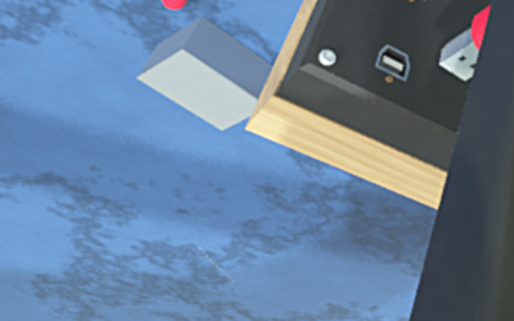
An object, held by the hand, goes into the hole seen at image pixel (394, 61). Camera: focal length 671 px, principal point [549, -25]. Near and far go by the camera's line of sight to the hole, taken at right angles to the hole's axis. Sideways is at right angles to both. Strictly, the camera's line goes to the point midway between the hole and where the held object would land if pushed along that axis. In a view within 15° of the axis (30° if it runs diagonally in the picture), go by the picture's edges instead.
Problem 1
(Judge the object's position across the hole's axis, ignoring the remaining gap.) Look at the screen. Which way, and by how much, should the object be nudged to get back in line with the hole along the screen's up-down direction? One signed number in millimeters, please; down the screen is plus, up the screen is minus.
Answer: -10.8 mm
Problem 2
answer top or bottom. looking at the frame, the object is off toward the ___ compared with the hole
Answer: bottom
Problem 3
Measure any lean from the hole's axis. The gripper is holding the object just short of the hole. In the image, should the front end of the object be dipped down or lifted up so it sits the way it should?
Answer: down
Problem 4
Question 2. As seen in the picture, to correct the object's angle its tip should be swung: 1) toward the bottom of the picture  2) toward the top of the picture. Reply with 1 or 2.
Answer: 1
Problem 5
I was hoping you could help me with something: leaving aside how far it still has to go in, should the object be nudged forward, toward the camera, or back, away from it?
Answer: back
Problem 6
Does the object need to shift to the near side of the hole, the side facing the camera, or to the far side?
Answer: far
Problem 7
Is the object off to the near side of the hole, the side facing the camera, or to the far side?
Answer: near
